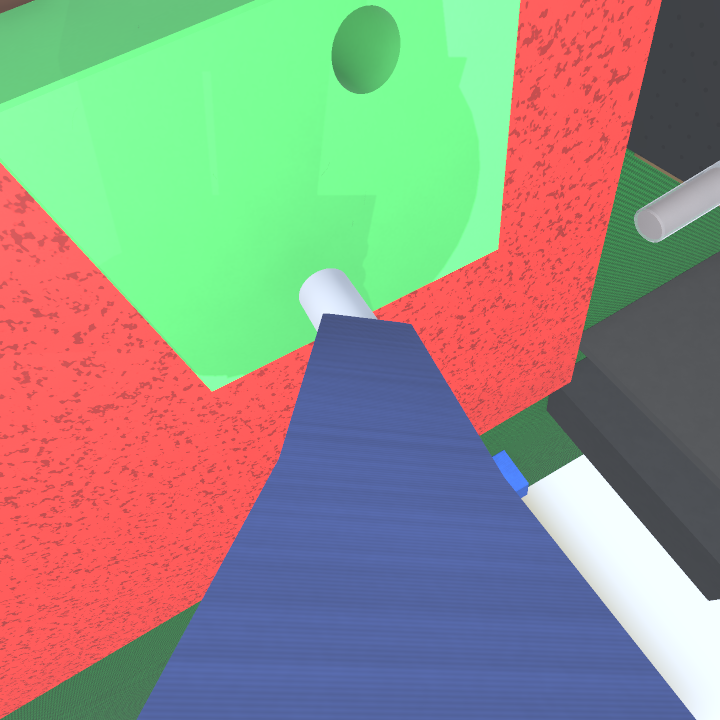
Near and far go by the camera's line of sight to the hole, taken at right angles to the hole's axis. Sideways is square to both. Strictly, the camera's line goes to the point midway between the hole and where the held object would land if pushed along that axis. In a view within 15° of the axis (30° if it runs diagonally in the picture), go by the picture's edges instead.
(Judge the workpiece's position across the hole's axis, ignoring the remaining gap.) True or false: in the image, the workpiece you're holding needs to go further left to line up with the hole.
False
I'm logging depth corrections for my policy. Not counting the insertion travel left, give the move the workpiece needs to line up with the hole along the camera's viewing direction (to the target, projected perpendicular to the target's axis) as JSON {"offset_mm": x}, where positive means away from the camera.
{"offset_mm": -23}
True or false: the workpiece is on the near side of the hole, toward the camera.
False
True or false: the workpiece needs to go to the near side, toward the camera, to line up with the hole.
True
